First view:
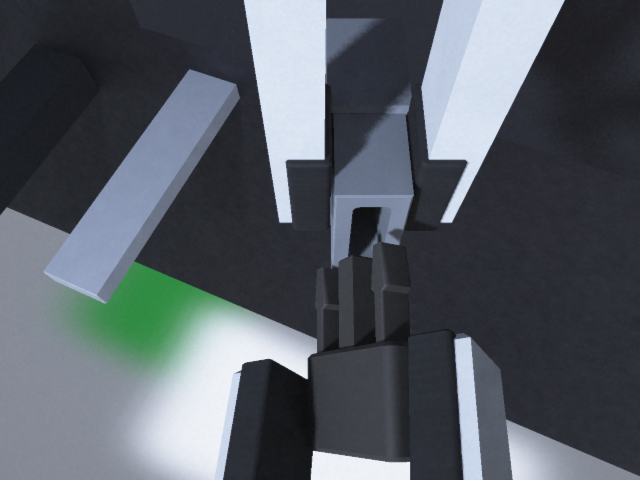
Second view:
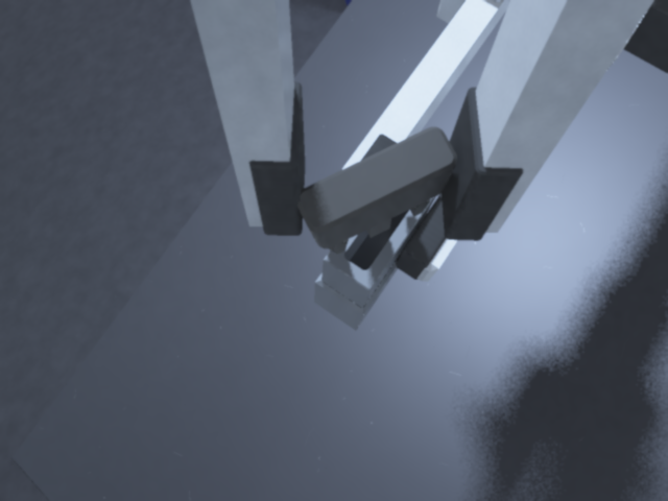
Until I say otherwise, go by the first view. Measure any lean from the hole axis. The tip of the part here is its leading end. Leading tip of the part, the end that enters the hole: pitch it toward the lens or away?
Away

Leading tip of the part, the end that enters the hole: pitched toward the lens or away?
Toward the lens

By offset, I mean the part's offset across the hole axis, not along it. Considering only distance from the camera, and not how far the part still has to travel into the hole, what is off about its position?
It is too far from the camera

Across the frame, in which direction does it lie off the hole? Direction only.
left

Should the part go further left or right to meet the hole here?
right
